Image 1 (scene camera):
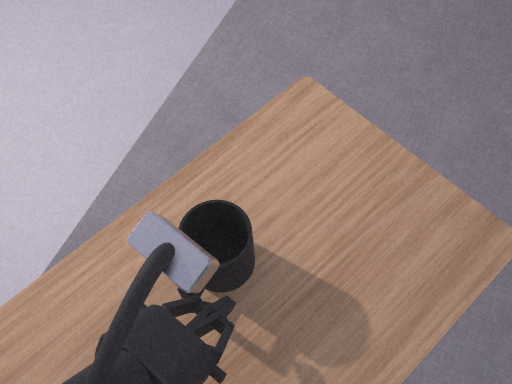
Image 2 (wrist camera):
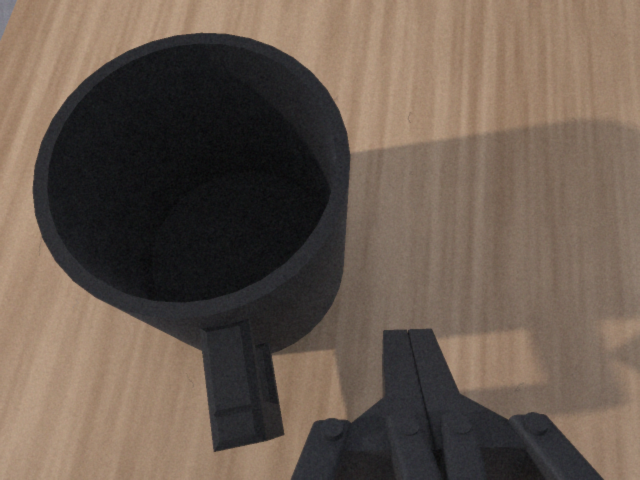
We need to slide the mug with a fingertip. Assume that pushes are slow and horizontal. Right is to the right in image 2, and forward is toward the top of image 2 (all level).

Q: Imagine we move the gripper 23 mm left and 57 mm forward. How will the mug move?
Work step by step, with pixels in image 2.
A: The push goes from [406, 346] to [318, 153].
In image 2, it goes mostly up.
The center of mass is at [231, 244]. Projected to the push's height, it's at [218, 224].
The push's line passes right of the center of mass.
Pushing up, right of the center of mass, turns it counterclockwise.
Answer: It slides, and turns counterclockwise by about 15° (seen from above).

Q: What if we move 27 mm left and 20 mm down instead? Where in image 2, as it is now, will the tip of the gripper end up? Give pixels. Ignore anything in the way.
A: [306, 356]

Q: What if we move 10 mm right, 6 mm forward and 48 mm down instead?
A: [416, 347]

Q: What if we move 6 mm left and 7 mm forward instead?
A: [383, 318]
